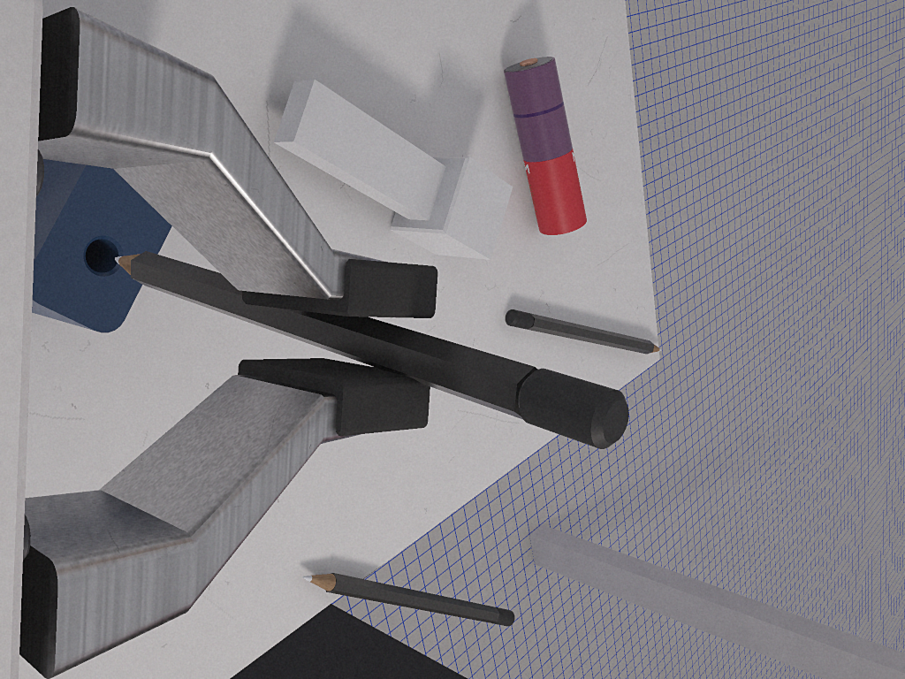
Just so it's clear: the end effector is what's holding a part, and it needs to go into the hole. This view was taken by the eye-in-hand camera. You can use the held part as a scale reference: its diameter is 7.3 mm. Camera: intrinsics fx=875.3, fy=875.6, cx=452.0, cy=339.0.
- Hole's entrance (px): (103, 256)
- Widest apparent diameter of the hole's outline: 34 px
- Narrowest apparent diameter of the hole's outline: 33 px
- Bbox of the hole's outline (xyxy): [87, 239, 120, 273]
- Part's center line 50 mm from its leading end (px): (245, 301)
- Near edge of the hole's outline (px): (87, 253)
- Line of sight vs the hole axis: 25 deg
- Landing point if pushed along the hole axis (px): (77, 252)
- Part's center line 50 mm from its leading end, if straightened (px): (245, 278)
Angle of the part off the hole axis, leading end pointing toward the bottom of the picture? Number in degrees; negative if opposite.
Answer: -4
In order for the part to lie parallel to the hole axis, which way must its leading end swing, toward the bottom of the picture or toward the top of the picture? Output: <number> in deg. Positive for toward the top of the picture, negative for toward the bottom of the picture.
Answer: -4
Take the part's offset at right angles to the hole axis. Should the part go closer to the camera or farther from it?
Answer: Farther
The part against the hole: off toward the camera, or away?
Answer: toward the camera
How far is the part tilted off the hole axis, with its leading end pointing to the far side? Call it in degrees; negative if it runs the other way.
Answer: -1
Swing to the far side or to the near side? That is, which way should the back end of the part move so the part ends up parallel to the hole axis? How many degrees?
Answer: Near side, 1 deg
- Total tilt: 5 deg
